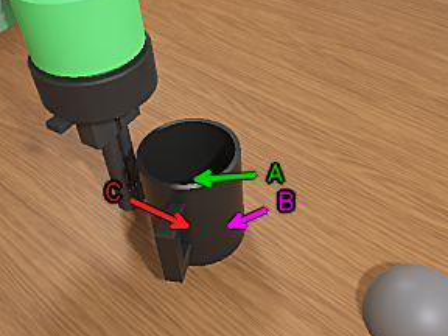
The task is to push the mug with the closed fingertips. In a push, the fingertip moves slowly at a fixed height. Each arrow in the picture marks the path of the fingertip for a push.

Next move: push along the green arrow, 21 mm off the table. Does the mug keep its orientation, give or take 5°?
No
